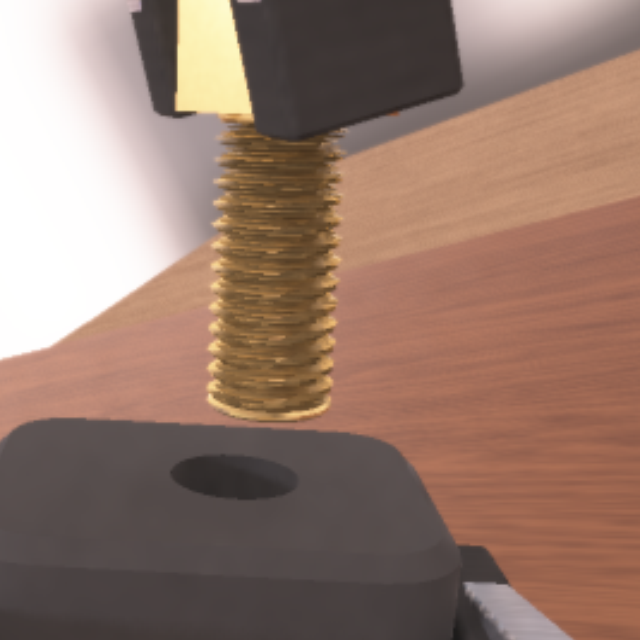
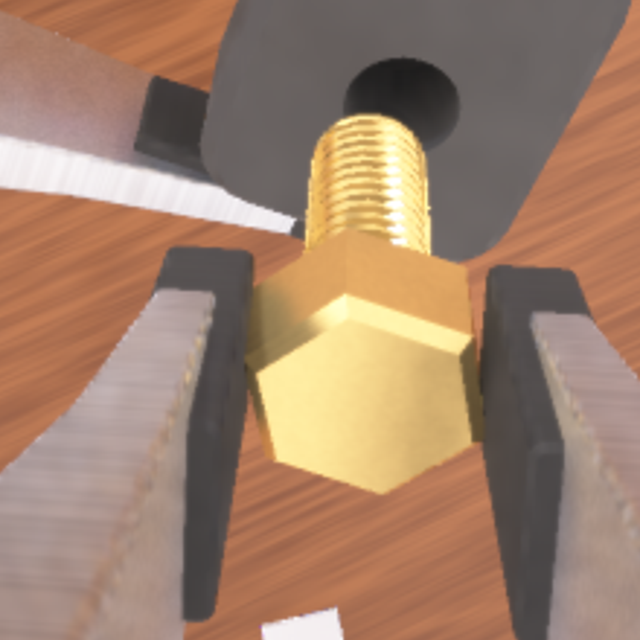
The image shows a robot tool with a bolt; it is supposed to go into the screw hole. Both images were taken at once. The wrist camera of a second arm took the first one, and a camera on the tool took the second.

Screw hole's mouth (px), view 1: [235, 475]
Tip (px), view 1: [268, 405]
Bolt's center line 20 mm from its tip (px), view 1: [278, 191]
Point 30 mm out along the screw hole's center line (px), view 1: [255, 166]
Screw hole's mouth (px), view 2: [401, 107]
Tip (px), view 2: [368, 160]
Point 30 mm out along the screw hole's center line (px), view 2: [405, 284]
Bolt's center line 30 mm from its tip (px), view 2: [366, 349]
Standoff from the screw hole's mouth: 8.2 mm
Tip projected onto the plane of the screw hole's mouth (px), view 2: [369, 118]
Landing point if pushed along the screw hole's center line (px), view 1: [262, 487]
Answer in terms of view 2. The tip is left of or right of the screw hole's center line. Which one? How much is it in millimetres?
Left, 3.6 mm
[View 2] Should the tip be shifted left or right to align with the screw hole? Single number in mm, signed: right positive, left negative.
3.6
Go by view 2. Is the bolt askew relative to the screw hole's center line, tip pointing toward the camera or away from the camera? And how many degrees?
Away, 1°
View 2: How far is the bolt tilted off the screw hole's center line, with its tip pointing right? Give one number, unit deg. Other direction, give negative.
0
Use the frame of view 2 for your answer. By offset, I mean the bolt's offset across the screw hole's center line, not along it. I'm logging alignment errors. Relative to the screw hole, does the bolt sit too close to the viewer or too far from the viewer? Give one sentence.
It sits too far from the viewer.
